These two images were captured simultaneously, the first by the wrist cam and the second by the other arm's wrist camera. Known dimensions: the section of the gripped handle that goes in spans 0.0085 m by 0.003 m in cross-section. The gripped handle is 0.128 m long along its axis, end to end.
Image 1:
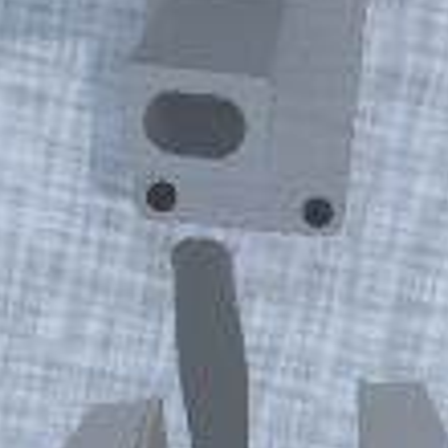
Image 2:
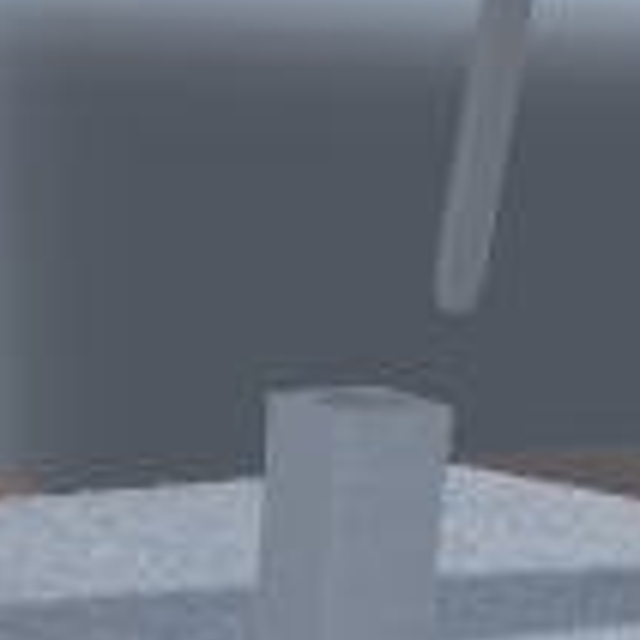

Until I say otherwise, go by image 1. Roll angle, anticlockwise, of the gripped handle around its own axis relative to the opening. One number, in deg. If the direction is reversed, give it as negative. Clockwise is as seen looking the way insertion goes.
-1

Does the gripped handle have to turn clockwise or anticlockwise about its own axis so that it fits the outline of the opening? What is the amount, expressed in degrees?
1° anticlockwise

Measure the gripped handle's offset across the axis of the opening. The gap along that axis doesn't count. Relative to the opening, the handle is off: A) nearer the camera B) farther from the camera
B

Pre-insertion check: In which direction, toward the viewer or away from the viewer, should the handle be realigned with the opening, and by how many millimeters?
Toward the viewer, 12.4 mm

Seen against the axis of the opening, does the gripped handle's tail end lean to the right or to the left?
right

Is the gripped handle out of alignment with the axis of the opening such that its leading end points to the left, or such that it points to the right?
left
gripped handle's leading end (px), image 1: x=200, y=243
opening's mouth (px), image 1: x=194, y=125
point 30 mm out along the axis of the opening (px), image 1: x=175, y=183
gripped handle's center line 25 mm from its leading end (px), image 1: x=206, y=308
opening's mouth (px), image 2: x=362, y=401
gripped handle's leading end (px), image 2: x=453, y=310
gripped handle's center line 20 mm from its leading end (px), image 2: x=479, y=162
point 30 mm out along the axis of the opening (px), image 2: x=380, y=185
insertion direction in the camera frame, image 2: [-0.12, 0.93, 0.33]
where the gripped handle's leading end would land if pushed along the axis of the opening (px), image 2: x=442, y=419
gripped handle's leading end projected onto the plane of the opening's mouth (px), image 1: x=208, y=211

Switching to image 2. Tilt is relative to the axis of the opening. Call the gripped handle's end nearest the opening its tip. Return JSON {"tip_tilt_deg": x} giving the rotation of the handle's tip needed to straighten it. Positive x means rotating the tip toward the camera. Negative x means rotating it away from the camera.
{"tip_tilt_deg": -5}
